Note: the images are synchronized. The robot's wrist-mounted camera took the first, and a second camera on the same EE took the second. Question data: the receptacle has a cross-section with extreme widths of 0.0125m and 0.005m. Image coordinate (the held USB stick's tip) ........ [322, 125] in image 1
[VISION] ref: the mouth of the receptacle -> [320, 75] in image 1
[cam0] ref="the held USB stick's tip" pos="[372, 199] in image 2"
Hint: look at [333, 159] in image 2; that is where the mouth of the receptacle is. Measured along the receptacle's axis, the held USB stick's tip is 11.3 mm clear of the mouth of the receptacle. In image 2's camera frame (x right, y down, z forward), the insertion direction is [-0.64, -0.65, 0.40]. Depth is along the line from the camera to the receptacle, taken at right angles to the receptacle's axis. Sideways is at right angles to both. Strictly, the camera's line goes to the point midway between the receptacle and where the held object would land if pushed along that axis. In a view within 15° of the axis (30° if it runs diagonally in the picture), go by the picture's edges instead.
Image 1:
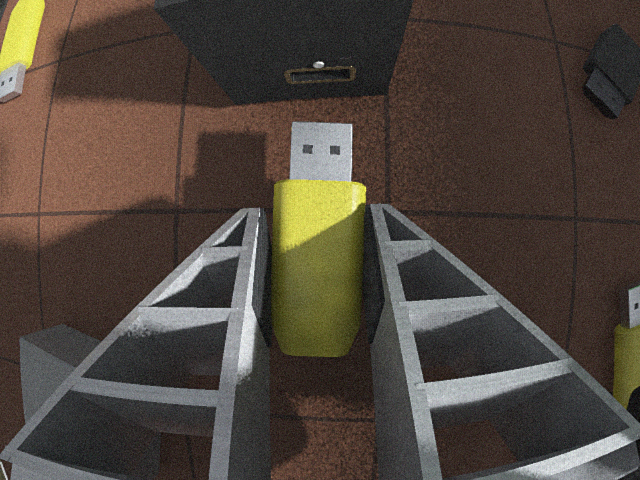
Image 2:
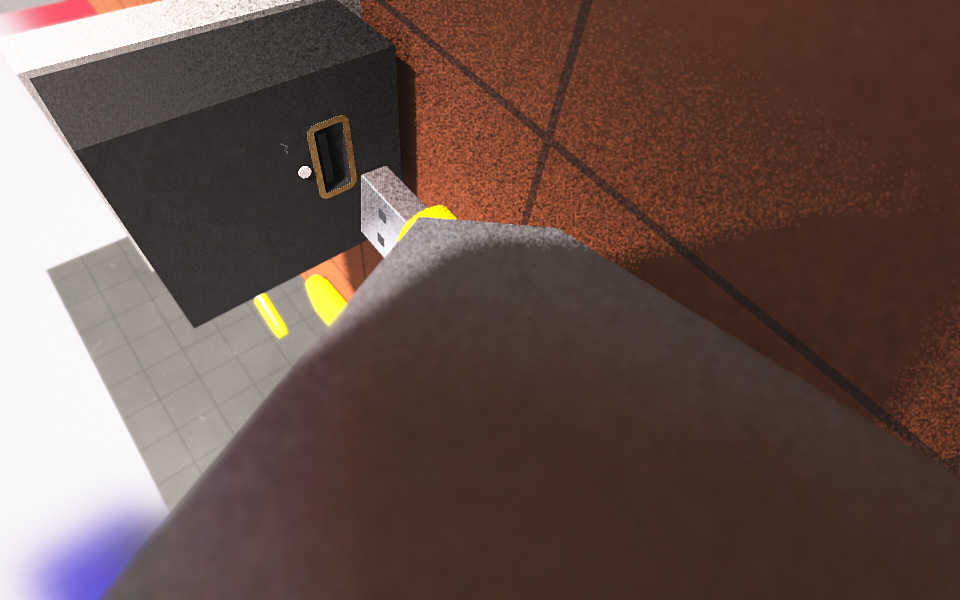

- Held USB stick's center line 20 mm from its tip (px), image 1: [318, 223]
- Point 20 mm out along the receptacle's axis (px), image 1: [323, 166]
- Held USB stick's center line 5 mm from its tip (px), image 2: [391, 219]
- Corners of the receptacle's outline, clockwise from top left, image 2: [313, 132], [342, 121], [351, 182], [326, 193]
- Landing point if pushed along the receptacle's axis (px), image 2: [333, 159]
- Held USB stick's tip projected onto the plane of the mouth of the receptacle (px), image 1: [320, 75]
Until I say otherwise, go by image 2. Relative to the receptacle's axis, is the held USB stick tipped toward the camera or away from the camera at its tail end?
Away
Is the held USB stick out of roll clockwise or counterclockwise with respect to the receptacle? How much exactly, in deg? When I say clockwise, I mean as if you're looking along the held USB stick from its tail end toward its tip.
4° clockwise
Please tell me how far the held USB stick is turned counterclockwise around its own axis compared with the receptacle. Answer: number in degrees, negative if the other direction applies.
-4
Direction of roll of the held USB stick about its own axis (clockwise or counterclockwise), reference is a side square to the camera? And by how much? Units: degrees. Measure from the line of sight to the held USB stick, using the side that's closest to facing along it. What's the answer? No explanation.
31° clockwise
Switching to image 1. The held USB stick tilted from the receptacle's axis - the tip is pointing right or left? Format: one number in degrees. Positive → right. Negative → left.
4
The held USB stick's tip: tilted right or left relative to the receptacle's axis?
Right
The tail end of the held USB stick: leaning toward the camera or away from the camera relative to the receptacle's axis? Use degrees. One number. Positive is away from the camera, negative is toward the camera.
0
